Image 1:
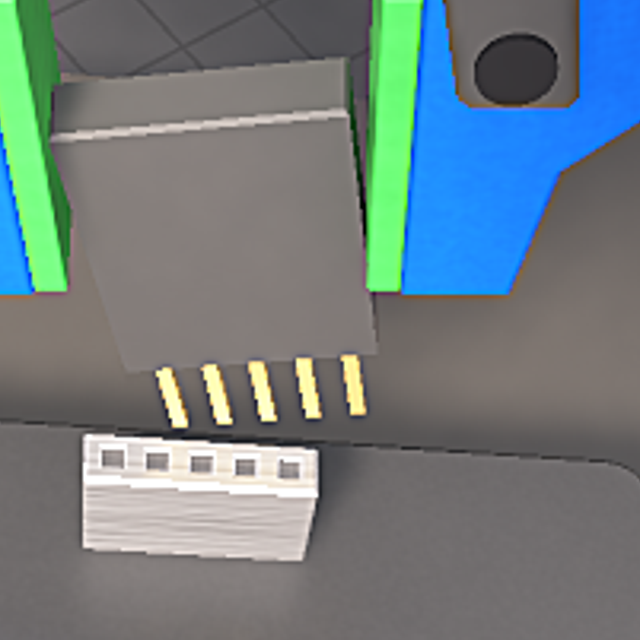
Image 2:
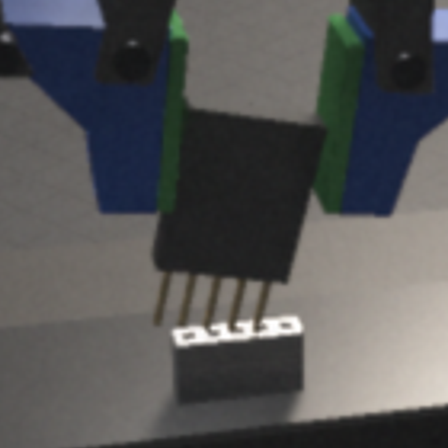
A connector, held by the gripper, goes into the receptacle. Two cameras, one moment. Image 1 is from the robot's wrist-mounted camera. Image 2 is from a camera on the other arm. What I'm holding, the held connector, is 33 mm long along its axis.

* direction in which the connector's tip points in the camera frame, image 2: [-0.23, 0.86, 0.46]
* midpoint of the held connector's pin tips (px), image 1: (268, 413)
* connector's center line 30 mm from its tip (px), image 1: (204, 129)

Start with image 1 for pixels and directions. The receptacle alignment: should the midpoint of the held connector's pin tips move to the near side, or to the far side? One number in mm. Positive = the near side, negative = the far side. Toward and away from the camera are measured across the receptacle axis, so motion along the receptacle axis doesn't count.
3.4

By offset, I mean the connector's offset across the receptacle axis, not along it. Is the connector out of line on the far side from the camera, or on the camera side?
On the far side from the camera, 3.4 mm.
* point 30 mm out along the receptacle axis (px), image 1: (231, 189)
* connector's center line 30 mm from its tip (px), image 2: (252, 130)
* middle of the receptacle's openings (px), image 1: (202, 462)
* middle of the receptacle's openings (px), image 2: (237, 330)
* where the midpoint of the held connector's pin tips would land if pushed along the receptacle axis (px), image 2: (206, 345)

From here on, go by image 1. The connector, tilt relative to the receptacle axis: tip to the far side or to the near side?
far side
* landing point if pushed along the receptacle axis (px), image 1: (265, 434)
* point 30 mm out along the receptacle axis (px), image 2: (234, 137)
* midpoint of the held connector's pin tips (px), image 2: (206, 328)

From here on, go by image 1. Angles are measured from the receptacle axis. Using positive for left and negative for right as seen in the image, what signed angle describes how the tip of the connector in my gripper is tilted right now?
-13°
